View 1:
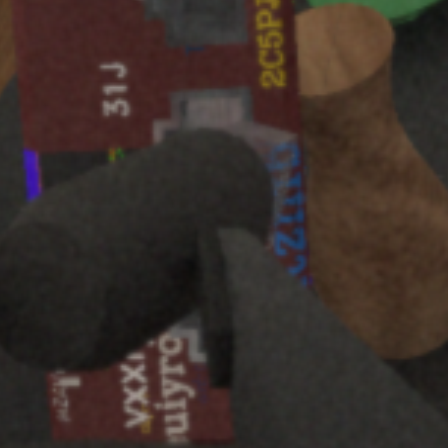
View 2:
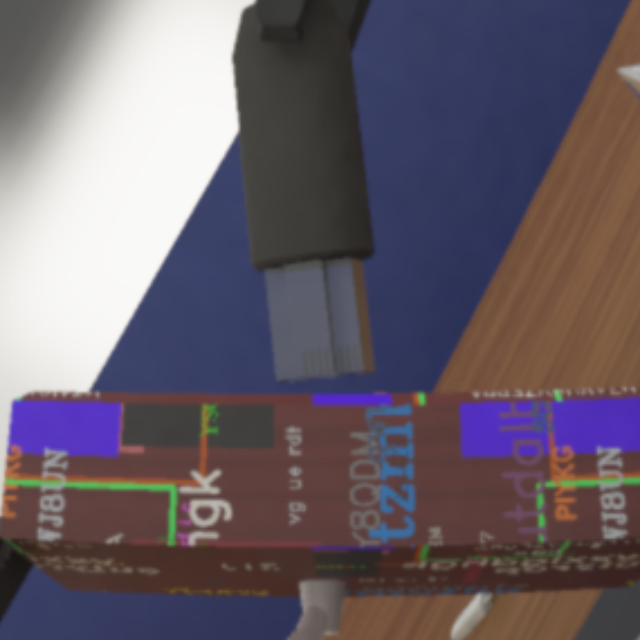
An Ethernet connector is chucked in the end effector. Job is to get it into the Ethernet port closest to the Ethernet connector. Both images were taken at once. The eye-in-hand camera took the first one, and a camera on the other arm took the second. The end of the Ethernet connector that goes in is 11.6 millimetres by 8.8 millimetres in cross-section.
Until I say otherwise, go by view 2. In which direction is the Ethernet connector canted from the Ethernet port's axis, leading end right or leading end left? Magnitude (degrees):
6° right
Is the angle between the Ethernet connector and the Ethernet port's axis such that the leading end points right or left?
Right
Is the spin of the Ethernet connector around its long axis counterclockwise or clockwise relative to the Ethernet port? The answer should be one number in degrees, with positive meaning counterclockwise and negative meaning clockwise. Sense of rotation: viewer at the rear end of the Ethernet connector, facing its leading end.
-15
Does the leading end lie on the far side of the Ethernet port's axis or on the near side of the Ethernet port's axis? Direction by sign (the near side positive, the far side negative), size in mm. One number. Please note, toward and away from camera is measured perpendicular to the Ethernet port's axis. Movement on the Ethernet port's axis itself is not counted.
-5.5
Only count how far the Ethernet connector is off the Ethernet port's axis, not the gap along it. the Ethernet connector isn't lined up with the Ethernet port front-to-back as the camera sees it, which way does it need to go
forward, toward the camera
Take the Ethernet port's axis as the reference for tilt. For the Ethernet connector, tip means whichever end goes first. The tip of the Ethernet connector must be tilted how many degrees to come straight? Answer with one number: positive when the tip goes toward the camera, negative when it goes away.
+19°
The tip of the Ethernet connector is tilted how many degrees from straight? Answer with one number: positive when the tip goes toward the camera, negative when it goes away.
-19°
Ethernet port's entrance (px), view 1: [214, 149]
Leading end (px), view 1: [260, 177]
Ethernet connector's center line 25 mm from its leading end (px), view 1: [169, 229]
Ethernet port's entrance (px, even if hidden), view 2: [323, 447]
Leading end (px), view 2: [326, 377]
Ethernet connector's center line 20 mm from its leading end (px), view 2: [309, 226]
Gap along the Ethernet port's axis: 11.1 mm
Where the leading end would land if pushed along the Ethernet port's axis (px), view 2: [326, 459]
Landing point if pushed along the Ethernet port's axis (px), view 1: [262, 148]
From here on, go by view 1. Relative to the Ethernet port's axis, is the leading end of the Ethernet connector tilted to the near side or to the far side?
Far side
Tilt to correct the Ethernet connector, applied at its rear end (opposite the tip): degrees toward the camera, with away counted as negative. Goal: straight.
-3°
